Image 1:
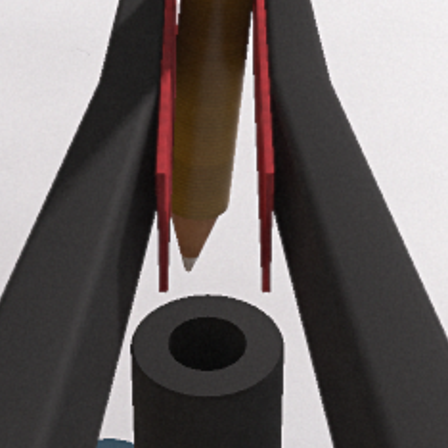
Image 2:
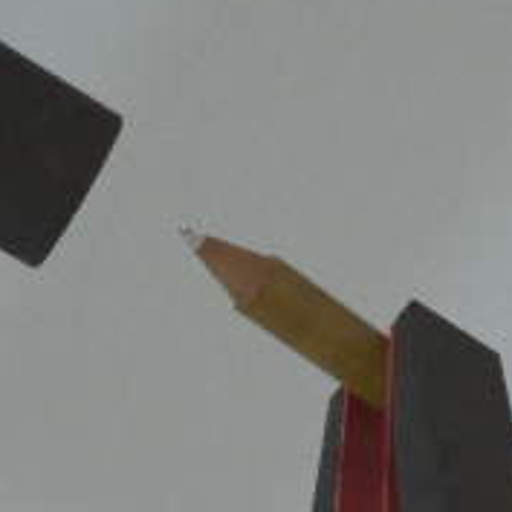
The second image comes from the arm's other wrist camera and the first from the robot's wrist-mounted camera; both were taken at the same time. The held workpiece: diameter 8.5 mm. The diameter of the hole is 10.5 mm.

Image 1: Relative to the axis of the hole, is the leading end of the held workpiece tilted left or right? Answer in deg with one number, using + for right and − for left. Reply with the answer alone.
-5

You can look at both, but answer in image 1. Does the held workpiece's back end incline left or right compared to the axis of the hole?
Right

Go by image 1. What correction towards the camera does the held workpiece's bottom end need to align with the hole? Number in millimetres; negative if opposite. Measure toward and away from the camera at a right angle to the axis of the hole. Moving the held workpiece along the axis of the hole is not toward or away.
0.6

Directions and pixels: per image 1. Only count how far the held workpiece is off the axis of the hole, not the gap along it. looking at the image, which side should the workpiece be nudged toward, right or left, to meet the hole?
right

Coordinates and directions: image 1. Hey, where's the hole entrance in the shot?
x=207, y=343

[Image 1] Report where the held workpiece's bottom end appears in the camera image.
x=188, y=269

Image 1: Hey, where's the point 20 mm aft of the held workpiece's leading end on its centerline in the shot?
x=201, y=140

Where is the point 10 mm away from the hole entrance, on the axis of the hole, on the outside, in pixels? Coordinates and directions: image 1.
x=207, y=284

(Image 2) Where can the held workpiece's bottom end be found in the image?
x=180, y=229

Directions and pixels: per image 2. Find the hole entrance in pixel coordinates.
x=80, y=193

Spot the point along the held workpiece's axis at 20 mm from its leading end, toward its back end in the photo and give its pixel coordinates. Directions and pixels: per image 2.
x=311, y=322

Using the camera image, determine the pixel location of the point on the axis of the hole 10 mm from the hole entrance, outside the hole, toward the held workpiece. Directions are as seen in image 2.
x=155, y=238

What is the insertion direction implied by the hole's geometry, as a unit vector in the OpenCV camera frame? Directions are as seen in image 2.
[-0.81, -0.47, -0.36]

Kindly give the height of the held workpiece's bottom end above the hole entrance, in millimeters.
11.9

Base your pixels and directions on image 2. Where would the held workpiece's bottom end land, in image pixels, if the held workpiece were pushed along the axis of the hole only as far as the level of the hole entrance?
x=91, y=175

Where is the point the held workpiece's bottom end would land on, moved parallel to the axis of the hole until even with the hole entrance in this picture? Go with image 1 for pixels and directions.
x=188, y=340

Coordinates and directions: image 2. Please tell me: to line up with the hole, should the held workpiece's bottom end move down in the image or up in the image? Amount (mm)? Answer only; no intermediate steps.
2.5 mm down

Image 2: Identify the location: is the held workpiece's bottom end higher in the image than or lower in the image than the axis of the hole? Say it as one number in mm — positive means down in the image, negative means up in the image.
-2.5
